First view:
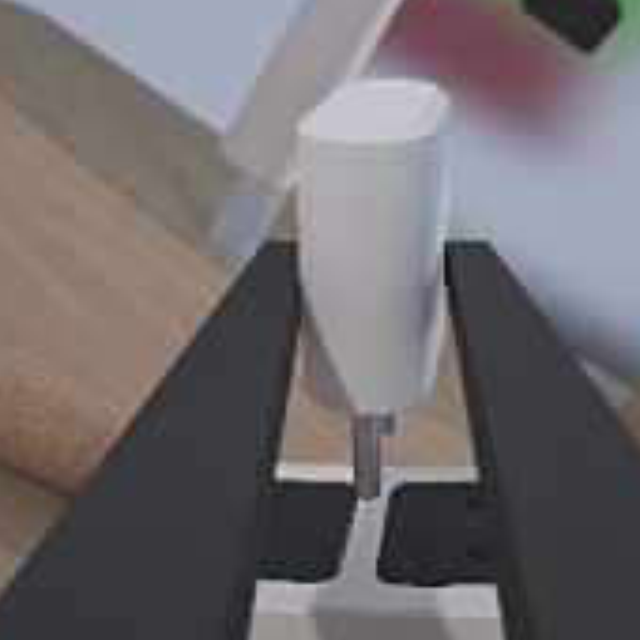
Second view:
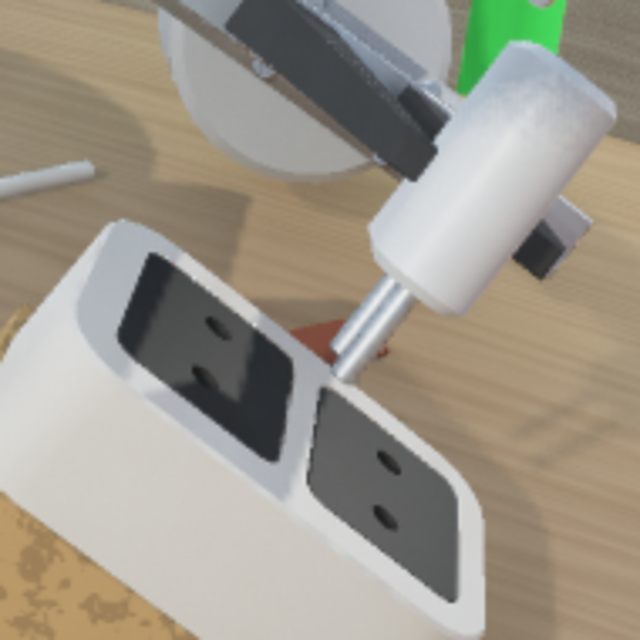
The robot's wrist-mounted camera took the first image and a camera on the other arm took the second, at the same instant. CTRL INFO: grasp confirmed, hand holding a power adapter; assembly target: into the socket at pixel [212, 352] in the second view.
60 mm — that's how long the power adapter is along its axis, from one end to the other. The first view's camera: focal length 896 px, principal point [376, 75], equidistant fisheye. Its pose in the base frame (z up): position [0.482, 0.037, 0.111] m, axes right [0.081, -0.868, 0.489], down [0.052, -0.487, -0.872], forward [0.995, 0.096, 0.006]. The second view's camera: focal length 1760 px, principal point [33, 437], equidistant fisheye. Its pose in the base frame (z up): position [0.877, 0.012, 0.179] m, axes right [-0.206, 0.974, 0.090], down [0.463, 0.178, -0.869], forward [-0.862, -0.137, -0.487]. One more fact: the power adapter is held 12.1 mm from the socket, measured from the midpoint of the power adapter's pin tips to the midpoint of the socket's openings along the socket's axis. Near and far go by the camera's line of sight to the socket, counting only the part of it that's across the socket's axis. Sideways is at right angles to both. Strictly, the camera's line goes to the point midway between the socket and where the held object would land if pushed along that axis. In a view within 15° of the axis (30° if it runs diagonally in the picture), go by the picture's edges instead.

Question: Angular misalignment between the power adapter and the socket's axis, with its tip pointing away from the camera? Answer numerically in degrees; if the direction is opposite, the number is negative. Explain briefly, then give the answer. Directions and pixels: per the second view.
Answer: If it were straight, the power adapter would be seen about 69° from end-on
It's seen about 81° from end-on
Its tail end leans 81 - 69 = 12° further from the camera, so its tip points nearer to the camera
Answer: -12
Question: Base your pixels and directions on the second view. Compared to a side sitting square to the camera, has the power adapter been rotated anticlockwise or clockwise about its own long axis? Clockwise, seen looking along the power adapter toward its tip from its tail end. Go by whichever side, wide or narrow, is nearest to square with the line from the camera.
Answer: Anticlockwise
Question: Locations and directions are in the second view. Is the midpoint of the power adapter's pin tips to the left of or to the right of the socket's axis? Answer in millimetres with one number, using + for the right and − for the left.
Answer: +16.6
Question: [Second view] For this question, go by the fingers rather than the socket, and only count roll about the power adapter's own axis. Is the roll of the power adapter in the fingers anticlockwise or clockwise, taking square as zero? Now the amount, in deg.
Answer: Clockwise, 10°
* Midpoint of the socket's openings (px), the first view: [482, 526]
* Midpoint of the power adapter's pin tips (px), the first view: [378, 460]
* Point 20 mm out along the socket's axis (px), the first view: [483, 415]
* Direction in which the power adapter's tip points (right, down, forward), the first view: [0.00, 0.99, 0.17]
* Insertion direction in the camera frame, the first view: [0.02, 1.00, -0.05]
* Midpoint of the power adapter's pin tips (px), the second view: [339, 366]
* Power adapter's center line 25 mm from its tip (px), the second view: [434, 244]
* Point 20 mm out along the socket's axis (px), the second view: [289, 266]
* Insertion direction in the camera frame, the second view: [-0.57, 0.66, 0.49]
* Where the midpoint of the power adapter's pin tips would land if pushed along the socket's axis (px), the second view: [291, 416]
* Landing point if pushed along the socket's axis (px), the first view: [379, 526]
